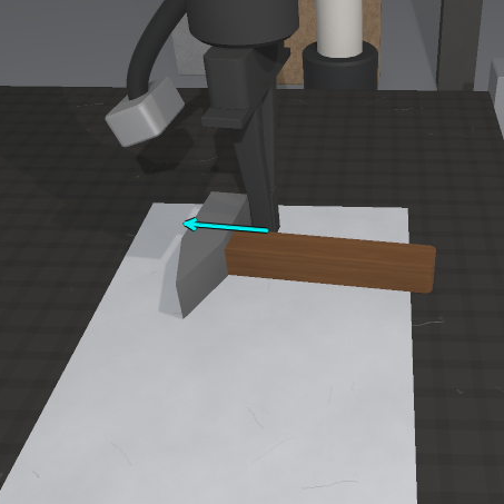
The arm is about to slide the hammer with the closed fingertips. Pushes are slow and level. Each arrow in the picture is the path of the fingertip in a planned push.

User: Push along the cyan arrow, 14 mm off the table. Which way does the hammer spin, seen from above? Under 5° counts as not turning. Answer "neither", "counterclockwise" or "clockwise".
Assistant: counterclockwise
